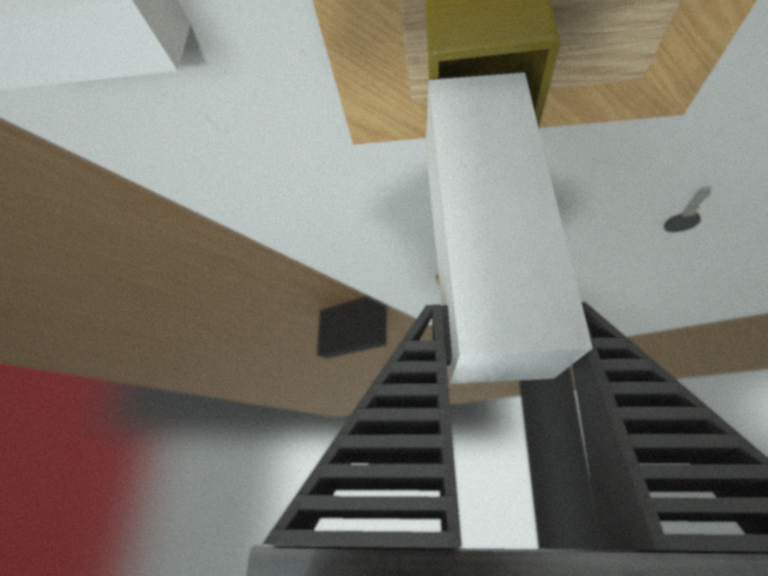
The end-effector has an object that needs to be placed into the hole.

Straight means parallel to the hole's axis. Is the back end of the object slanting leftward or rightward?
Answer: It slants rightward.
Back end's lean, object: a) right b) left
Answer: a
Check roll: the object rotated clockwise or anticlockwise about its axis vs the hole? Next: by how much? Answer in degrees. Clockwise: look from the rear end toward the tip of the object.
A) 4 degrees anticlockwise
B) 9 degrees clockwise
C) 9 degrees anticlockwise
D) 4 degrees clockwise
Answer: D
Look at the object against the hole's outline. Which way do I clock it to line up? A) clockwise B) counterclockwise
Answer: B
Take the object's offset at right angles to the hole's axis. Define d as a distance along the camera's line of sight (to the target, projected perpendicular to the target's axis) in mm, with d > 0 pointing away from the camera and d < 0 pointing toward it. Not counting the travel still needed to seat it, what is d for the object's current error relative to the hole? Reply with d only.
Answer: 3
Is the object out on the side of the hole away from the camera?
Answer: Yes
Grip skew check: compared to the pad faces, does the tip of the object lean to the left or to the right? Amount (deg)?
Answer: left, 2 degrees
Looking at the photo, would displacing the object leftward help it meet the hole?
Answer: No
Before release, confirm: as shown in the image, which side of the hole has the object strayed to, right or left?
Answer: Left
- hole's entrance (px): [488, 98]
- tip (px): [470, 113]
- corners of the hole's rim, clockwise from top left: [438, 61], [549, 48], [530, 129], [439, 138]
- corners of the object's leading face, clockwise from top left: [428, 80], [524, 72], [505, 141], [425, 147]
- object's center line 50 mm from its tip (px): [492, 246]
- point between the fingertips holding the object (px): [503, 308]
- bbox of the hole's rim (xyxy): [438, 48, 549, 138]
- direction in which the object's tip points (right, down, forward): [-0.04, -0.91, 0.42]
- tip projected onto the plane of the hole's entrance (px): [470, 108]
